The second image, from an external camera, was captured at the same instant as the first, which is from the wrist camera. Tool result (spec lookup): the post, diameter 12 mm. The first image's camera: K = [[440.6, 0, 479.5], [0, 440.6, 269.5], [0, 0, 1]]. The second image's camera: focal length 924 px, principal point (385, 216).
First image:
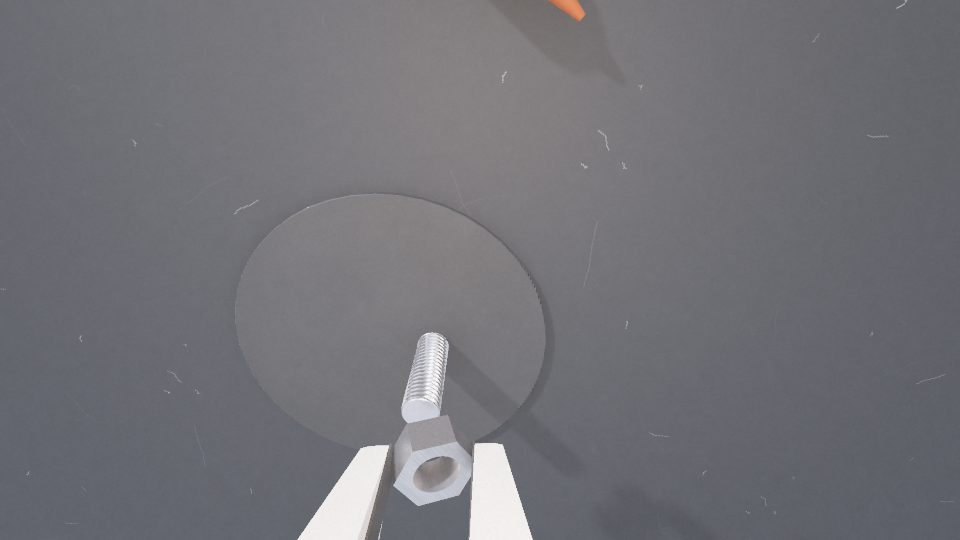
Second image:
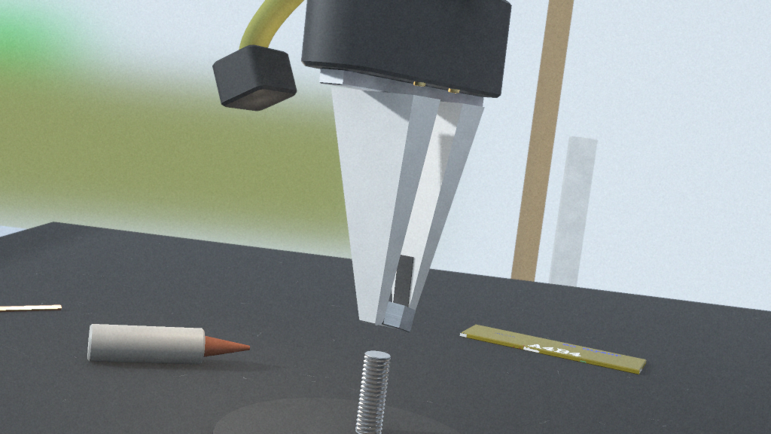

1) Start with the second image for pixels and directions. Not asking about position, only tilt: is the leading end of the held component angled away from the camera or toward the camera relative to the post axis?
Toward
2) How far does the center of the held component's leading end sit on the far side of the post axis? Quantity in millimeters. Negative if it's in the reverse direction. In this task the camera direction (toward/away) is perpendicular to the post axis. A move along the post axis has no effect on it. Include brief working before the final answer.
The second image: leading end at (385, 326), post at (377, 354)
The first image: leading end at (429, 445), post at (420, 413)
Let g be the gap along the axis, d the offset away from the second image's camera, and s the offset to the right in the second image
s ≈ 2.0 mm
In the second image it looks 12.7 mm out along the axis: 0.97 g + 0.25 d = 12.7
In the first image it looks 4.2 mm across the axis (right is positive): 0.75 d + 0.67 s = 4.2
Solving: g = 12.1 mm, d = 3.8 mm
Answer: +3.8
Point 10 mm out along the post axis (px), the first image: (415, 439)
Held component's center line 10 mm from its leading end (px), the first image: (436, 473)
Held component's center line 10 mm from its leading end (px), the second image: (391, 304)
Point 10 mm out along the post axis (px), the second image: (380, 332)
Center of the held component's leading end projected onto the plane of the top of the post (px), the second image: (382, 352)
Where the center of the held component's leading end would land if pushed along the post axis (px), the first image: (434, 413)
